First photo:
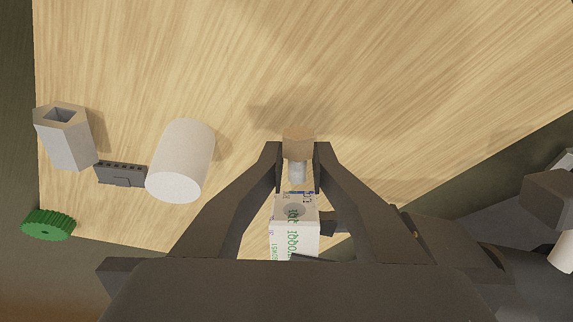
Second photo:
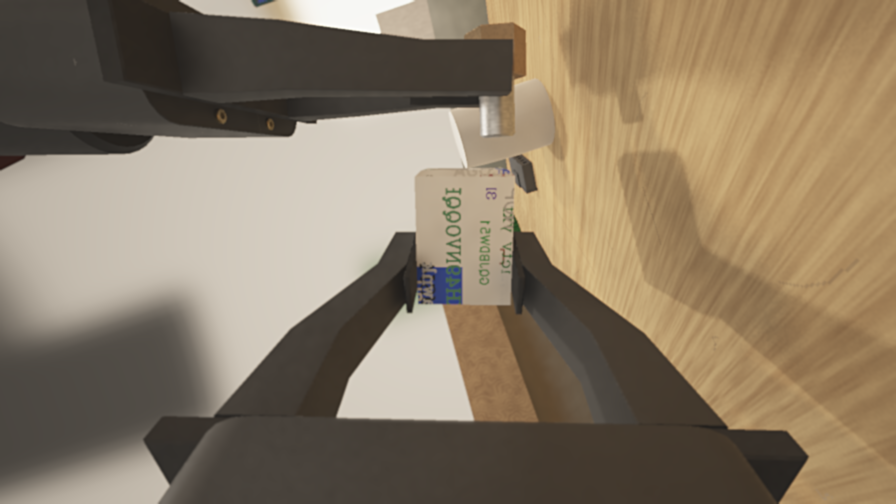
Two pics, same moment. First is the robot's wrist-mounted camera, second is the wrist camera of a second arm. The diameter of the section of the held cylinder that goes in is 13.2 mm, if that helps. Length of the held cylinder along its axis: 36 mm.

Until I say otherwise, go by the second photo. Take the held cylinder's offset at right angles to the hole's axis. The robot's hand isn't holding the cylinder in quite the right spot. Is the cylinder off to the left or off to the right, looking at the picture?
It's off to the right.

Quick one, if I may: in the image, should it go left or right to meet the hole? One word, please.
left

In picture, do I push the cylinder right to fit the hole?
No

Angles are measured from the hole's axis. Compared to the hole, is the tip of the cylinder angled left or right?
Right.

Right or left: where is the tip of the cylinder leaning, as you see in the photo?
right
